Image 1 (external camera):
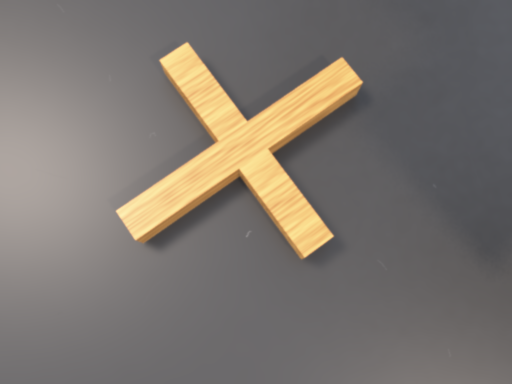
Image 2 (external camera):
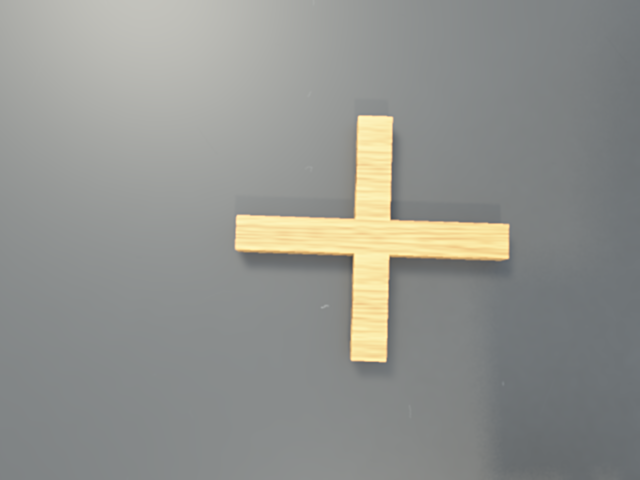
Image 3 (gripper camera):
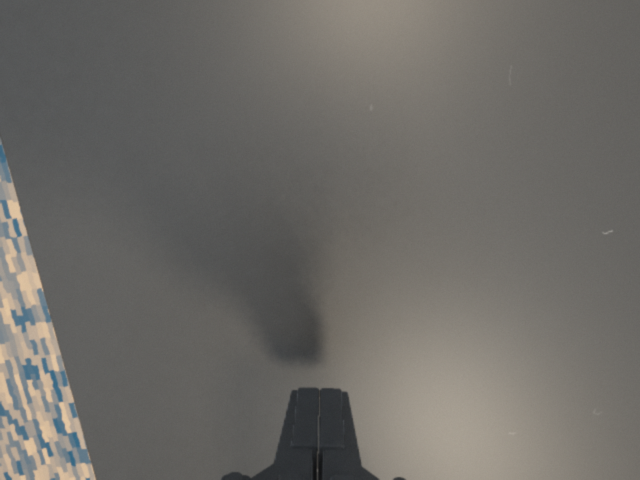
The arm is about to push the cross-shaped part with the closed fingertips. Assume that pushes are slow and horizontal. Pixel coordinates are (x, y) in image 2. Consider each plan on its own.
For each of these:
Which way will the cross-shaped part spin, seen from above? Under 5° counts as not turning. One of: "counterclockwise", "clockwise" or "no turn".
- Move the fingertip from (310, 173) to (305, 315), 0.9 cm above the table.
counterclockwise
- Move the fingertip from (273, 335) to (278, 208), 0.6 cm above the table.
clockwise
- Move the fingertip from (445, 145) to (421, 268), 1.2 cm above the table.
clockwise
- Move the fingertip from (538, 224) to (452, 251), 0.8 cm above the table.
clockwise
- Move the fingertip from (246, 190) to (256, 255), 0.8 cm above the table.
counterclockwise
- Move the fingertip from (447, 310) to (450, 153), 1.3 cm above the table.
counterclockwise
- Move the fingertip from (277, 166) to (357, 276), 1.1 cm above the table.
counterclockwise
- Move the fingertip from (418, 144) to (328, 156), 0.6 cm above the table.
counterclockwise
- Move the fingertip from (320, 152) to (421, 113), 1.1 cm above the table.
clockwise
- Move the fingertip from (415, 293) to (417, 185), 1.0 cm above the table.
counterclockwise
